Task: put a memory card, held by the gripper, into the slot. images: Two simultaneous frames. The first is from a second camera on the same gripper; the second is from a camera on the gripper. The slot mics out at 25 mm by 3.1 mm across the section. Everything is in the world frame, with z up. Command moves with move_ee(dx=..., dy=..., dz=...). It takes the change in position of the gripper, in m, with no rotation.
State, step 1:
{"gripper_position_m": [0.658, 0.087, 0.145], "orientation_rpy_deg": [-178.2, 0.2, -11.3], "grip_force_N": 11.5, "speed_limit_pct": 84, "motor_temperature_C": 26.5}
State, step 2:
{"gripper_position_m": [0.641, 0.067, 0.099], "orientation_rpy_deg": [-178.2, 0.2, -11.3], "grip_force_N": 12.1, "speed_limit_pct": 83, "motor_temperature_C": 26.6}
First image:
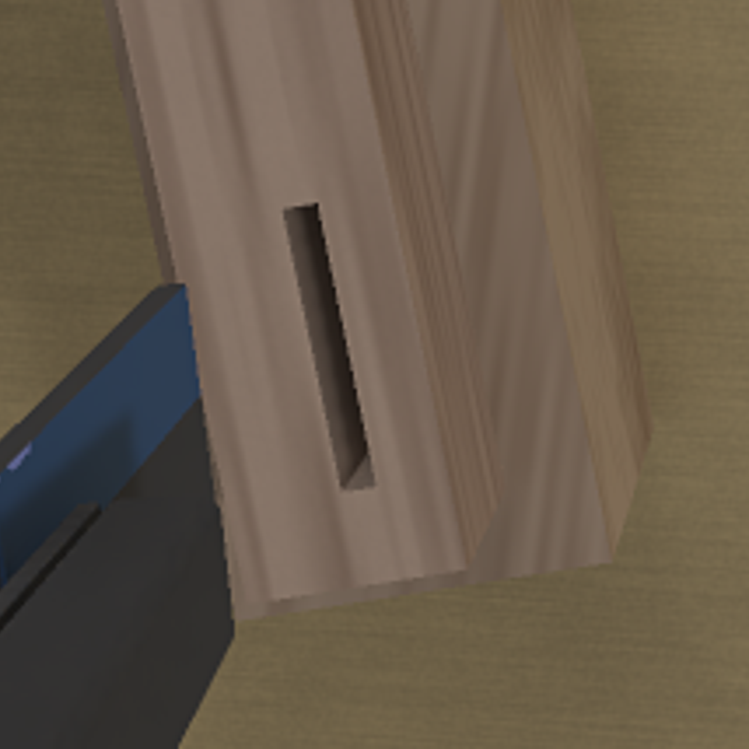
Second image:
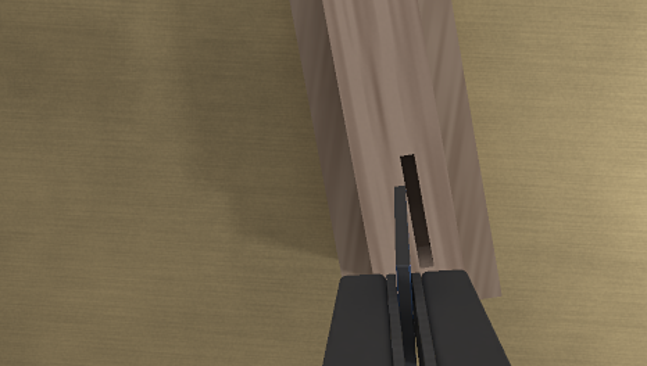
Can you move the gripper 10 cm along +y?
move_ee(dx=0.000, dy=0.100, dz=0.000)
